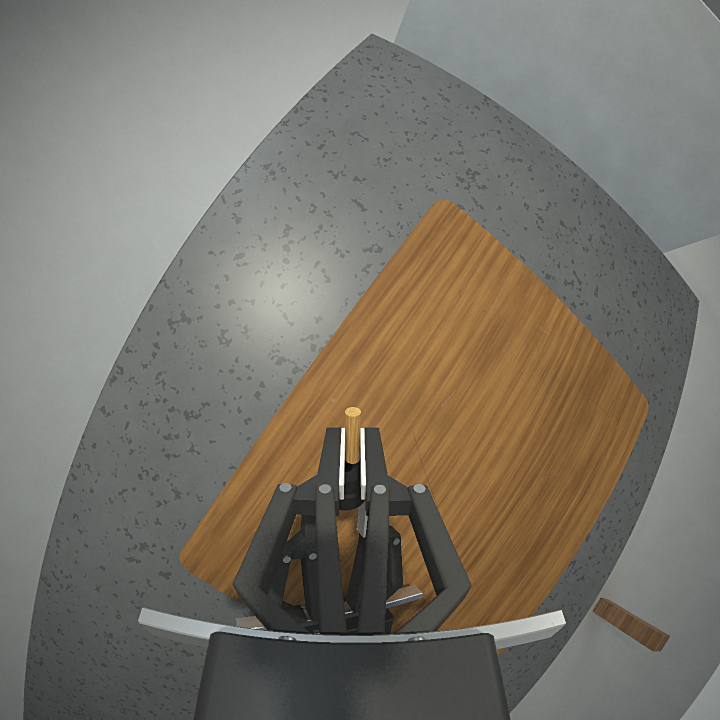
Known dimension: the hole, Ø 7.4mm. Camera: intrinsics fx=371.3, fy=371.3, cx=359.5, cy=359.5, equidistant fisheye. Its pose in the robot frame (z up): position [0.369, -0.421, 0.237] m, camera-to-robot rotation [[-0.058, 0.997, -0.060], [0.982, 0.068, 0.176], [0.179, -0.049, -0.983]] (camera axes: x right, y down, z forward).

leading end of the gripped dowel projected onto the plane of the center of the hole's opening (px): (352, 474)
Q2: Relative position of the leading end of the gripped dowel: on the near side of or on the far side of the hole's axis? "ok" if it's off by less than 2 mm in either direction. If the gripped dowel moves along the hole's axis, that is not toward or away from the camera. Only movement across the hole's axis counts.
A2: near side
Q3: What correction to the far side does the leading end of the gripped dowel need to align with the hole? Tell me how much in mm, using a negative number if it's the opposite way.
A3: +5
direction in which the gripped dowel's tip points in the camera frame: [-0.02, 0.87, 0.49]
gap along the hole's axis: 12 mm
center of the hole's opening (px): (345, 466)
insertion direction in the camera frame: [-0.03, 0.85, 0.52]
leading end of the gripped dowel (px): (352, 458)
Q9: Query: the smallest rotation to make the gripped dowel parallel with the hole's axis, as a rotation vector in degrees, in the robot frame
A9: [-1, 3, 0]
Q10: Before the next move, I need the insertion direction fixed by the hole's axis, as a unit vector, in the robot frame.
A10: [0.82, 0.12, -0.56]
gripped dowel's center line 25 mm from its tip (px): (352, 419)
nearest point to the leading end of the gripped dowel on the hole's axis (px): (345, 451)
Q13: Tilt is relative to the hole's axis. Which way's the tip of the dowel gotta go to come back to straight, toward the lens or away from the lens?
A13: Away
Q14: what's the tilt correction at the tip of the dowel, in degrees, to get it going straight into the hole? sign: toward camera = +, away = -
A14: -2.5°
